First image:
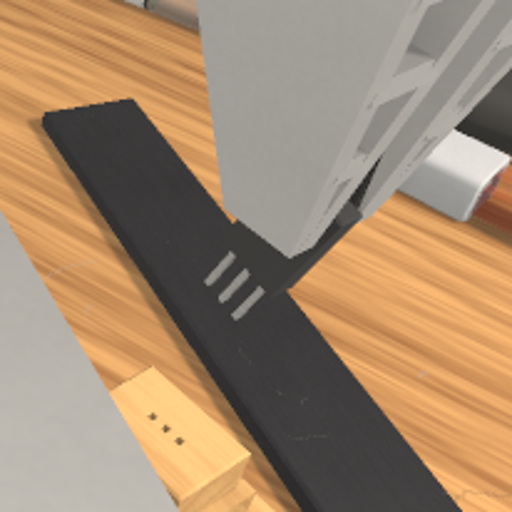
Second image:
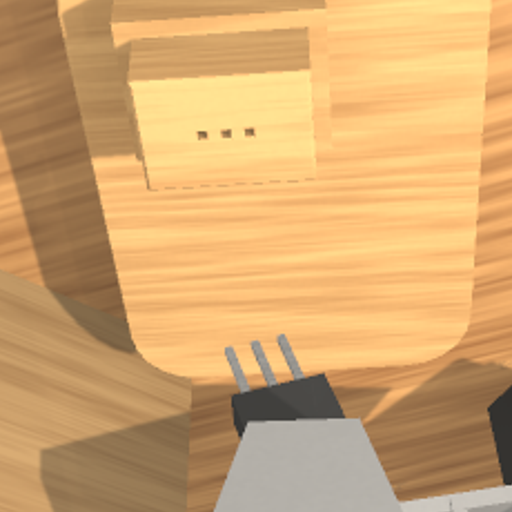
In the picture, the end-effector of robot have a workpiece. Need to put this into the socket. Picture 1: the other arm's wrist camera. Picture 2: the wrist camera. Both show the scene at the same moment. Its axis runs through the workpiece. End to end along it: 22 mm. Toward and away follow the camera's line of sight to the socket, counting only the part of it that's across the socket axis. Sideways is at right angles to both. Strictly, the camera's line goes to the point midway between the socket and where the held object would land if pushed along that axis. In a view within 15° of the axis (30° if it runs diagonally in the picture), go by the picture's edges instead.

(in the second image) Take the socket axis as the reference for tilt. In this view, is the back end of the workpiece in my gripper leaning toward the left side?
No
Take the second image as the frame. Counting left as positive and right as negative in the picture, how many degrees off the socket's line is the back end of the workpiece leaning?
-16°
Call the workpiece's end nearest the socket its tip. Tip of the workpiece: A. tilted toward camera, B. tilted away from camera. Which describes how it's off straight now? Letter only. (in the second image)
B
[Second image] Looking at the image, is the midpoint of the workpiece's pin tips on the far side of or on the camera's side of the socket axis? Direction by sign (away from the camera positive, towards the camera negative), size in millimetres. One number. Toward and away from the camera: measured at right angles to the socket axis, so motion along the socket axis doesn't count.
2
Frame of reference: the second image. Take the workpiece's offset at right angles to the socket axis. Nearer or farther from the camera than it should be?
farther
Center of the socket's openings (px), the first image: (165, 428)
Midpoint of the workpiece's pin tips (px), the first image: (222, 299)
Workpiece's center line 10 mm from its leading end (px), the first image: (265, 252)
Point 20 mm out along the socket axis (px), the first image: (199, 330)
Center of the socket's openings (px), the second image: (225, 134)
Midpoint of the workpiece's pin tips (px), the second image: (254, 343)
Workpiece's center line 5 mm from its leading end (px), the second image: (269, 378)
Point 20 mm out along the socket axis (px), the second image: (222, 258)
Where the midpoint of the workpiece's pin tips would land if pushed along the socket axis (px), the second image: (254, 152)
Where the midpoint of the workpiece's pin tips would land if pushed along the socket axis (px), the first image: (168, 450)
